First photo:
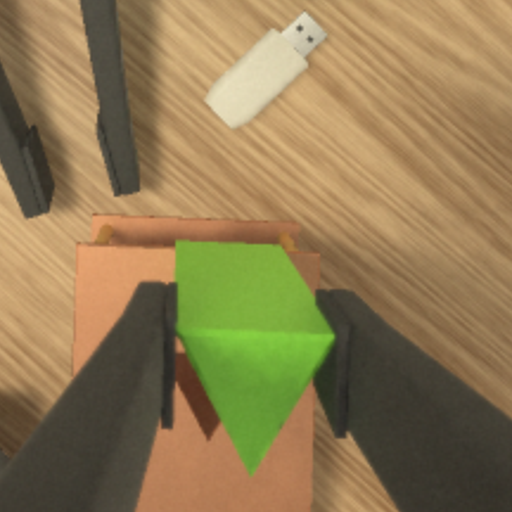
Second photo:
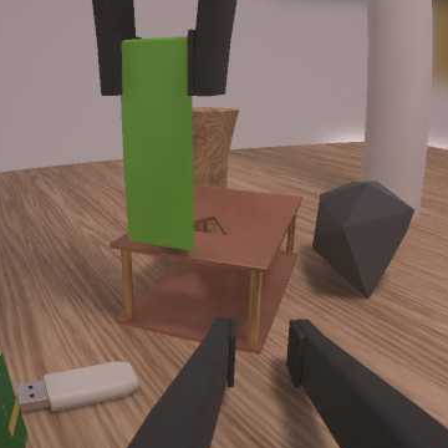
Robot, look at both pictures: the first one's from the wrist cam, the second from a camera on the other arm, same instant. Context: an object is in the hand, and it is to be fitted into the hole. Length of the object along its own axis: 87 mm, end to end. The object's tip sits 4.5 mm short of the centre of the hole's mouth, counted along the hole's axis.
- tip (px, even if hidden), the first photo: (226, 272)
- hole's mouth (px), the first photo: (210, 382)
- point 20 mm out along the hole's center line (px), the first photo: (213, 414)
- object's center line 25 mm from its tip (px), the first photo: (232, 294)
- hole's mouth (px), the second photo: (203, 225)
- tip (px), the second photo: (169, 239)
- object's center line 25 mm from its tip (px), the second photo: (167, 185)
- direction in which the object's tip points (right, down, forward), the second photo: [0.00, 0.95, 0.31]
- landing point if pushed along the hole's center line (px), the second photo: (169, 248)
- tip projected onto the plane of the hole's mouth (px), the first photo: (225, 268)
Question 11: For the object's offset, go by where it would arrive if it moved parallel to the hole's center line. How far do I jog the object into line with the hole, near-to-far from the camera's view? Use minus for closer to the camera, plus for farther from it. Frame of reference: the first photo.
+34.3 mm
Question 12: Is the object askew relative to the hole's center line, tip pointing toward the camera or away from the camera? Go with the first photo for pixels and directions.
away
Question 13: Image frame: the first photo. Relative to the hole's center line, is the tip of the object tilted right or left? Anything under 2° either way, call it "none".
none
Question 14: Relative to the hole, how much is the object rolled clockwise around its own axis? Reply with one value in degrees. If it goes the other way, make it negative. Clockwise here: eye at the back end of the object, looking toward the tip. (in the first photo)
0
